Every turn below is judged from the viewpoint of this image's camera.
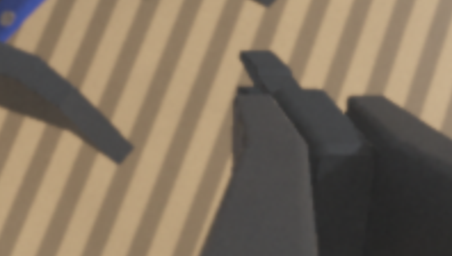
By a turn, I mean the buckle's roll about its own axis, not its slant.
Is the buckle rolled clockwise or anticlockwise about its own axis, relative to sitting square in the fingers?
clockwise
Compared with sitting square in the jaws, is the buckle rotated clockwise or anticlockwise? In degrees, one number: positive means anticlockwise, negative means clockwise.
-3
